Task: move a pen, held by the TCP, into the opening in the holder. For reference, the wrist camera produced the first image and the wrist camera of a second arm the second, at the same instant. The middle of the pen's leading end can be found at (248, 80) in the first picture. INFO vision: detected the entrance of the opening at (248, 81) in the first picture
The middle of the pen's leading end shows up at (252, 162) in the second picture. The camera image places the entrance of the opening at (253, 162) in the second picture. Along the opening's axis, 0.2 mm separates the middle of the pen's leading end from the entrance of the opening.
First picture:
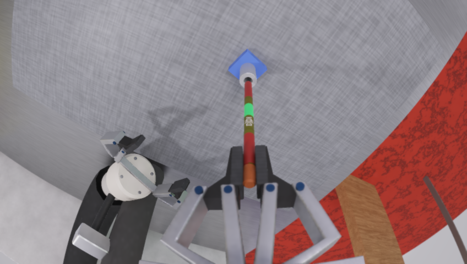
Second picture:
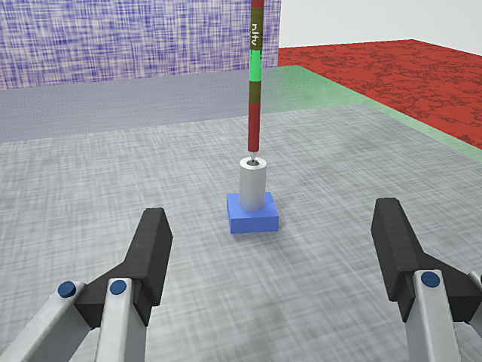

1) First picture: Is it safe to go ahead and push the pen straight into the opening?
Yes. It's lined up and straight, so slide it straight in.
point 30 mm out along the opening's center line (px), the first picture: (248, 93)
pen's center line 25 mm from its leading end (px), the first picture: (248, 91)
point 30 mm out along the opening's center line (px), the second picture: (254, 119)
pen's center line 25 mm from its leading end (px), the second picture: (253, 126)
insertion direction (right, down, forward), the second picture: [-0.02, 0.88, 0.48]
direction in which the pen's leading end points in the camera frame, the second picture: [-0.01, 0.88, 0.48]
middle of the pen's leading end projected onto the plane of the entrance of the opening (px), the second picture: (252, 162)
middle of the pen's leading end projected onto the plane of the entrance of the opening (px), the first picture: (248, 80)
